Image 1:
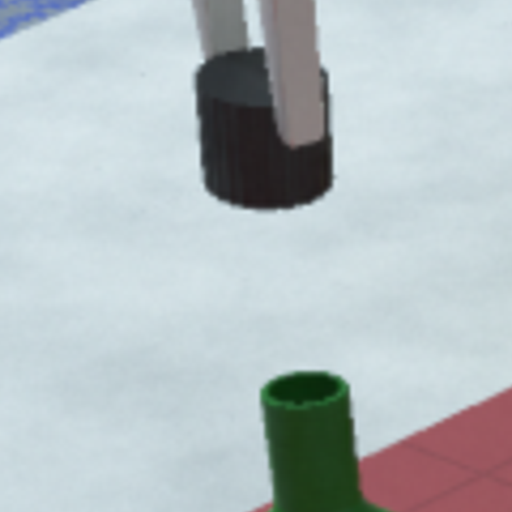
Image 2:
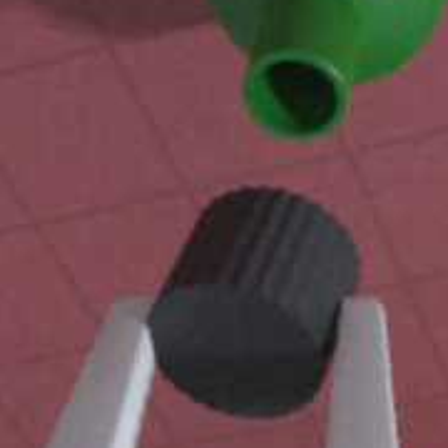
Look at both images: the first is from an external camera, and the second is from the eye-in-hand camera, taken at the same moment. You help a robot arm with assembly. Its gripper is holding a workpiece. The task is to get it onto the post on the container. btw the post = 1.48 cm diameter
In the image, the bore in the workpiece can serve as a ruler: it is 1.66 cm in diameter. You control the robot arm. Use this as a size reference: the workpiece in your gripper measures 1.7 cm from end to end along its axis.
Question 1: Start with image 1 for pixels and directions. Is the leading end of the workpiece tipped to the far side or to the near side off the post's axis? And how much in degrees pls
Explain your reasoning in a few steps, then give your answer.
If it were straight, the workpiece would be seen about 70° from end-on
It's seen about 63° from end-on
Its back end leans 70 - 63 = 7° to the near side, so its leading end points to the far side
Answer: 7 deg to the far side
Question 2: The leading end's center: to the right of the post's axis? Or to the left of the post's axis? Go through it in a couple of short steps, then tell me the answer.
Leading end at [268, 180], post at [304, 388]
Gap along the axis ≈ 34.6 mm
Pushed straight on, it lands at [294, 383]
Its miss has a component of 8.6 px left
Scale that way ≈ 6.1 px/mm
Offset = 8.6 / 6.1 = 1.4 mm
Answer: left
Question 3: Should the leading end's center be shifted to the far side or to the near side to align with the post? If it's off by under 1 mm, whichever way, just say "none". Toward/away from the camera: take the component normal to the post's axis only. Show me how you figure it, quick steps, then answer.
Image 1: leading end at [268, 180], post at [304, 388]
Image 2: leading end at [277, 255], post at [294, 97]
Let g be the gap along the axis, d the offset away from image 1's camera, and s the offset to the right in image 1
s ≈ -1.4 mm
In image 1 it looks 32.6 mm out along the axis: 0.91 g + 0.41 d = 32.6
In image 2 it looks 2.6 mm across the axis (right is positive): 0.99 d - 0.1 s = 2.6
Solving: g = 34.7 mm, d = 2.5 mm
Answer: near side
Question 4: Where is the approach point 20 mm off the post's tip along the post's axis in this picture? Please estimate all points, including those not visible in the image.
[289, 273]
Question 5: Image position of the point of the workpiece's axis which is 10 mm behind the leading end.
[264, 121]
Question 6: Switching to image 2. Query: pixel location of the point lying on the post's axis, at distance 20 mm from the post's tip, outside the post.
[272, 183]
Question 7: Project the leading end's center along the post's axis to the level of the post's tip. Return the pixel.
[314, 95]
